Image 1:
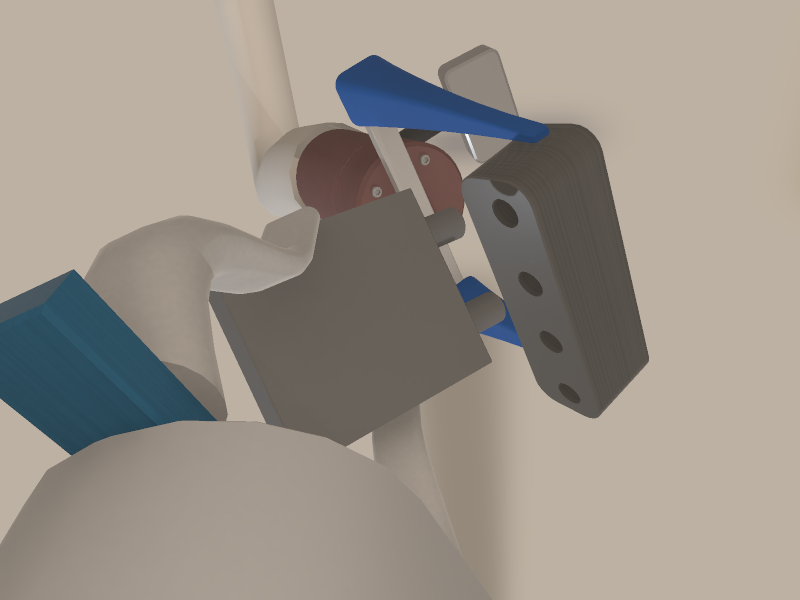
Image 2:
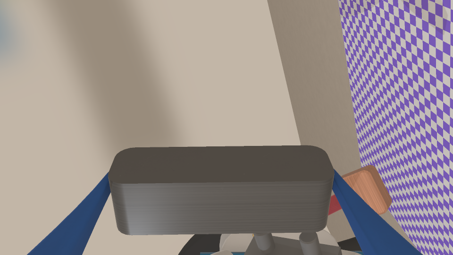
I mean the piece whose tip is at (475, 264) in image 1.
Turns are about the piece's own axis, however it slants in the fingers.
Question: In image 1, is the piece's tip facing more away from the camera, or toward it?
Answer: away

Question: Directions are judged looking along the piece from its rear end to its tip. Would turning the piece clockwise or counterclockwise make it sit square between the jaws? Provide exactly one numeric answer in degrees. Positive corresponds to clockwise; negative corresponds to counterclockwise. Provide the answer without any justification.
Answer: +29

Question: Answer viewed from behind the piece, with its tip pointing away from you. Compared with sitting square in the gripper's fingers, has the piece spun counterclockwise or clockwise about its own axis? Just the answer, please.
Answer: counterclockwise
